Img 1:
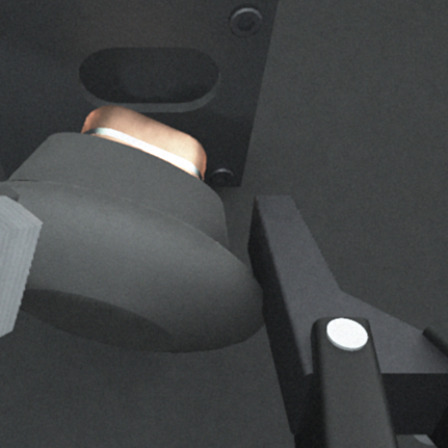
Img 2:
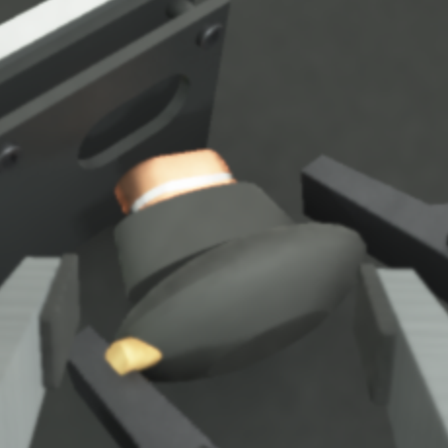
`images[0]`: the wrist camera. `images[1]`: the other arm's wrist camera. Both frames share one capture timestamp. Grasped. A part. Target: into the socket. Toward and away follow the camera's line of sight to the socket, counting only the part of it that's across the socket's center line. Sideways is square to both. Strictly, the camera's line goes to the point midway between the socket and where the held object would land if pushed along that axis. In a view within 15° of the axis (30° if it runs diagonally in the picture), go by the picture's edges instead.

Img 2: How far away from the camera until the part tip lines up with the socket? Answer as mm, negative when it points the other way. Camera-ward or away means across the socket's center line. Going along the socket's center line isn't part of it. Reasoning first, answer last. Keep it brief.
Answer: Img 2: leading end at (167,172), socket at (135,121)
Img 1: leading end at (147,139), socket at (148,81)
Let g be the gap along the axis, d the offset away from img 2's camera, and s the offset downward in img 2
s ≈ 2.9 mm
In img 2 it looks 11.7 mm out along the axis: 0.89 g + 0.47 d = 11.7
In img 1 it looks -0.1 mm across the axis (right is positive): 0.47 d - 0.88 s = -0.1
Solving: g = 10.4 mm, d = 5.2 mm
So: -5.2
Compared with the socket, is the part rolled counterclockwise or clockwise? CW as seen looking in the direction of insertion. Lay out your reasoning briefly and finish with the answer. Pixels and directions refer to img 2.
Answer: Across its leading end, its midline runs from (119,180) to (210,165)
Matched to the socket, that would run from (114,194) to (218,151)
So it's rolled about 23° clockwise
So: clockwise
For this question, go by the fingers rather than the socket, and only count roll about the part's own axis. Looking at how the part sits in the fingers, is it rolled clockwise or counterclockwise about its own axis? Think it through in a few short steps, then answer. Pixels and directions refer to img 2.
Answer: Across its leading end, its midline runs from (119,180) to (210,165)
Square in the fingers, that would run from (114,193) to (218,152)
So it's rolled about 22° clockwise
So: clockwise
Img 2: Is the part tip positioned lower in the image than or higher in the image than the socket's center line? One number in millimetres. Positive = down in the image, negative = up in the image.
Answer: +2.9
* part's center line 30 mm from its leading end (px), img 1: (110,271)
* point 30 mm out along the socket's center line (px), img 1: (148,195)
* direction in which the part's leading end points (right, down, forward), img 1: [0.21, -0.84, 0.50]
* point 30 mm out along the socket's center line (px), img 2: (238,220)
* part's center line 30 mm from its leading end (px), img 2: (242,298)
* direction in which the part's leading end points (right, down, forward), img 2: [-0.46, -0.78, 0.43]
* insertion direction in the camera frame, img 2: [-0.64, -0.63, 0.43]
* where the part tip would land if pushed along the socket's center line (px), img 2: (134,139)
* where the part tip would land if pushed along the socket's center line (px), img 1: (148,104)
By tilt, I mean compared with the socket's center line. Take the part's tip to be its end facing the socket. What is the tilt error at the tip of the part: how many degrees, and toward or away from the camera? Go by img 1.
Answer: 6° toward the camera
